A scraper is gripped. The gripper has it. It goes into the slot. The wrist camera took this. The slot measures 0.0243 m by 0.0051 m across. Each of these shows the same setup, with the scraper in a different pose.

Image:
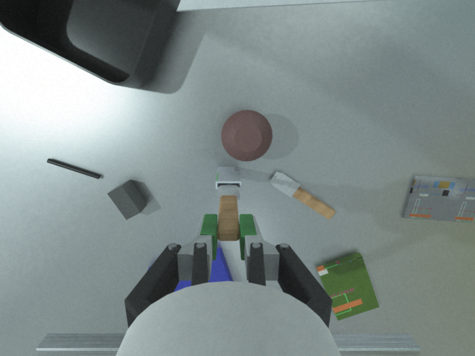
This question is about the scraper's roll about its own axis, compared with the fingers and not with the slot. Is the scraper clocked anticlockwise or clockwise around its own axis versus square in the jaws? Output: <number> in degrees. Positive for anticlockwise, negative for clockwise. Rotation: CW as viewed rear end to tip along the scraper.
0
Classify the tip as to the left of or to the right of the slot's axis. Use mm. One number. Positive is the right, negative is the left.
-0.2
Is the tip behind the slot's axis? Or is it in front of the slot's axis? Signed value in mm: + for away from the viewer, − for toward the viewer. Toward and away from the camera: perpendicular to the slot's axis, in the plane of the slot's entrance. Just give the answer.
-0.3
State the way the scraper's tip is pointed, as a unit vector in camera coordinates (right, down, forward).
[0.00, -0.26, 0.96]

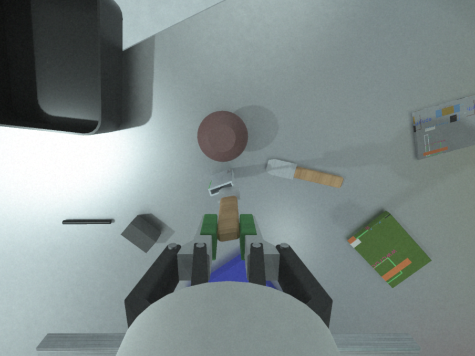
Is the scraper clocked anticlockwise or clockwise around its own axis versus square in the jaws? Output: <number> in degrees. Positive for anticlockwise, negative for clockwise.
11
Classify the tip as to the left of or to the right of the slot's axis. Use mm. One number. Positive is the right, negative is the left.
8.5
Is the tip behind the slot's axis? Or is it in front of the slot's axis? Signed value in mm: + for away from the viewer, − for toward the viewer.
-2.8
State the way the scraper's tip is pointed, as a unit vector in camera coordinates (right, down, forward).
[0.01, -0.24, 0.97]

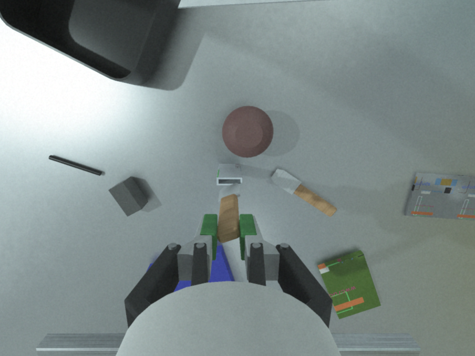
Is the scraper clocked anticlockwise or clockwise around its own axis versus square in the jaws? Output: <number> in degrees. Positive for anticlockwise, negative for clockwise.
21
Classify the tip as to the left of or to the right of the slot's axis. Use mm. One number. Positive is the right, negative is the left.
0.2
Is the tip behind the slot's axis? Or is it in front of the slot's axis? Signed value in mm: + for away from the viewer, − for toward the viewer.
4.2
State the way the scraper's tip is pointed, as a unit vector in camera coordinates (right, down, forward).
[0.01, -0.26, 0.96]
